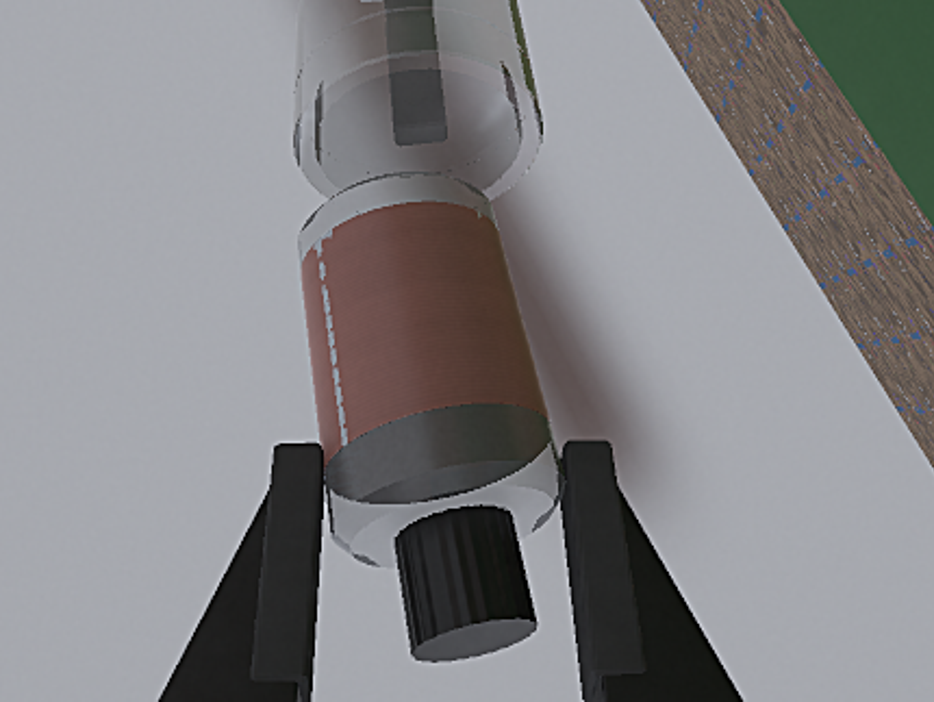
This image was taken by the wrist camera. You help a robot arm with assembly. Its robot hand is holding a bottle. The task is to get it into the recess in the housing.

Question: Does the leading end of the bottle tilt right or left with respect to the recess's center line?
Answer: left

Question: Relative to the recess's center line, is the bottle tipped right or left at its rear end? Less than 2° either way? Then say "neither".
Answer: right

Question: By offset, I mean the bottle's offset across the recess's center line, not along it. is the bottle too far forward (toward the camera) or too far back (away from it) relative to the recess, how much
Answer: too far back, 9.6 mm

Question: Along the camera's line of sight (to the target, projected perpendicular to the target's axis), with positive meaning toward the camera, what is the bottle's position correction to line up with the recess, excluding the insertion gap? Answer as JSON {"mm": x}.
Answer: {"mm": 9.6}

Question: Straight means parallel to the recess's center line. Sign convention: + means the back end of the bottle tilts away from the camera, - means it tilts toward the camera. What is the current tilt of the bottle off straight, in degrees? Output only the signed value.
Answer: +5
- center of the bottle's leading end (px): (394,223)
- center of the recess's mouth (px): (419,144)
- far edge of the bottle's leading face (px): (398,267)
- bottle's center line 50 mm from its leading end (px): (465,589)

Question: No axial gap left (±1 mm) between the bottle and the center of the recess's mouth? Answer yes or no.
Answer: no
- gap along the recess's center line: 6.3 mm
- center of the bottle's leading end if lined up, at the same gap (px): (422,177)
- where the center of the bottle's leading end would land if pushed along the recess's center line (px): (392,189)
